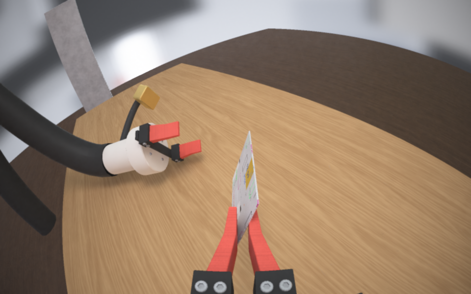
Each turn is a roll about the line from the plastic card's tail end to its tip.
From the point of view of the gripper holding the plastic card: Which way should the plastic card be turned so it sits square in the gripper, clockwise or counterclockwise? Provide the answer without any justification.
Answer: Counterclockwise
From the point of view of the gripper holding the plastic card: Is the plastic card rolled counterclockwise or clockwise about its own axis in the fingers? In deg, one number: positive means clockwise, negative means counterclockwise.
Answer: 17
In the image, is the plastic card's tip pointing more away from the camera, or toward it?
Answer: Away
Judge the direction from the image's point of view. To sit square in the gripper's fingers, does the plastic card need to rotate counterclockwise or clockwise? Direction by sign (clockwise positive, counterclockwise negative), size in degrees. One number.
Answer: -17
